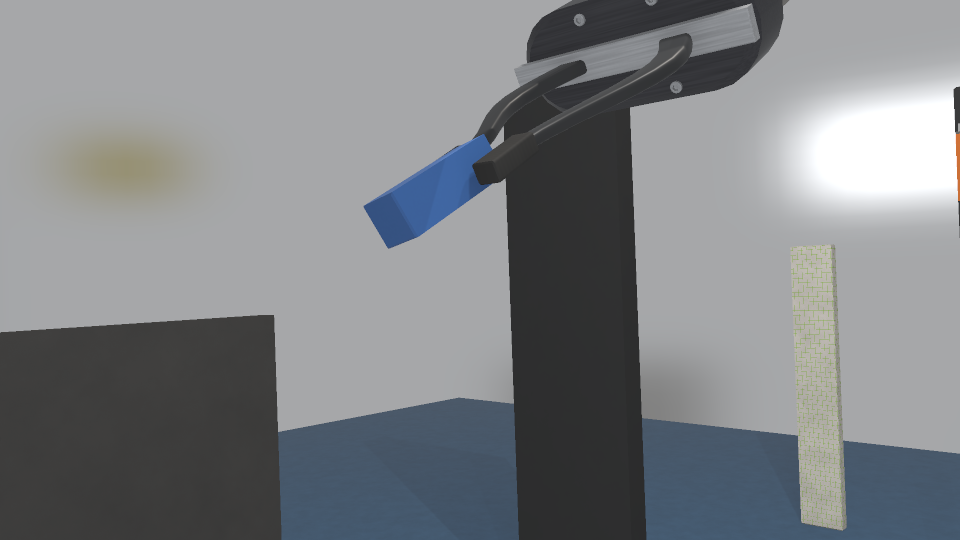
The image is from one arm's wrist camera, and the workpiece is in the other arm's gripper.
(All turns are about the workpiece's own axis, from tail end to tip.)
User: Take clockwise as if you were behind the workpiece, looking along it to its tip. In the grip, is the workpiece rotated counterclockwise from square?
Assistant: no

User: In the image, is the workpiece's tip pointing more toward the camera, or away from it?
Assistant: toward
